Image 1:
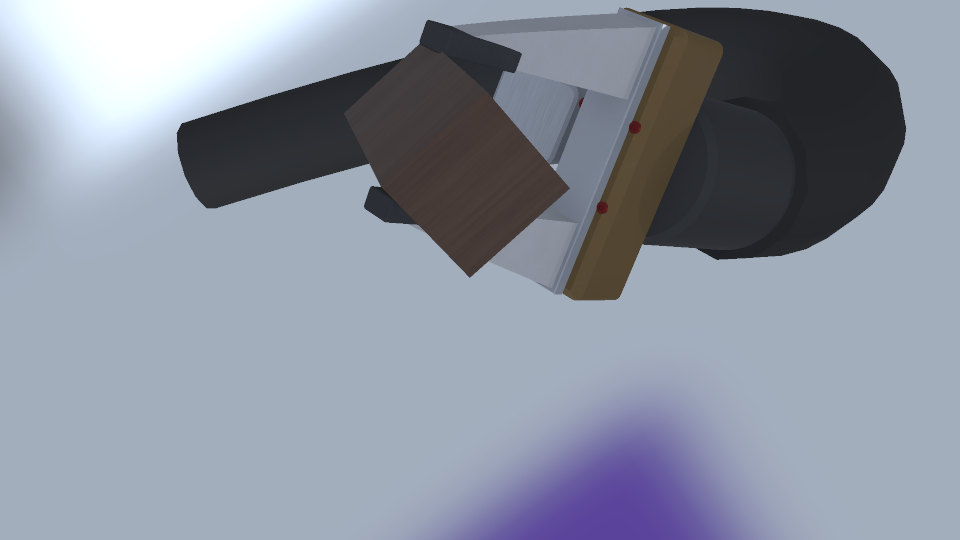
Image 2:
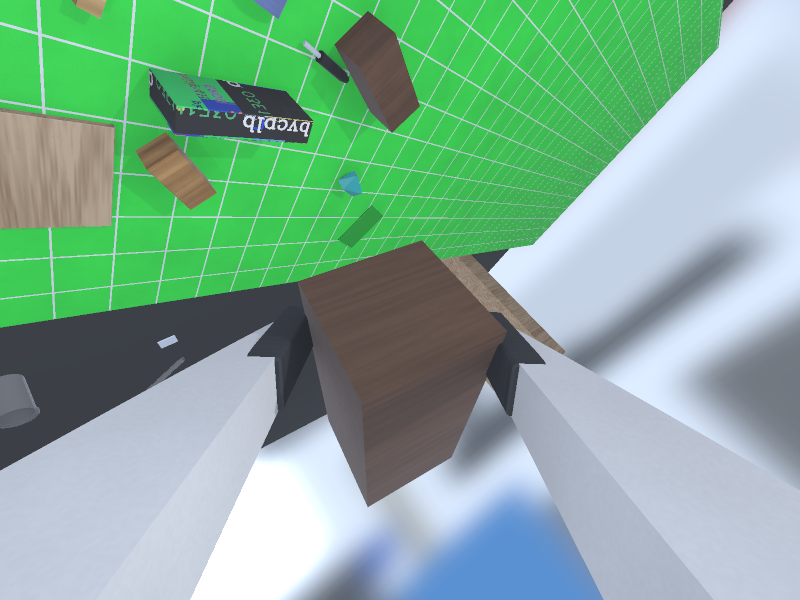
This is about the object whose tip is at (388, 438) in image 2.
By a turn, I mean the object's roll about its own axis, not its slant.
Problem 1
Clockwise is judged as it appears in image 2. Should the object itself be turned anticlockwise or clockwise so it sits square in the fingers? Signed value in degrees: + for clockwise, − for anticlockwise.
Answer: +29

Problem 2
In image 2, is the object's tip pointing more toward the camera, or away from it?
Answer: away

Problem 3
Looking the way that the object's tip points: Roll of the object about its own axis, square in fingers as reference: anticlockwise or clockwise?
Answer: anticlockwise

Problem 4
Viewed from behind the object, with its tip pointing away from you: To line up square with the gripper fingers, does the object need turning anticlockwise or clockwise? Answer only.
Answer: clockwise
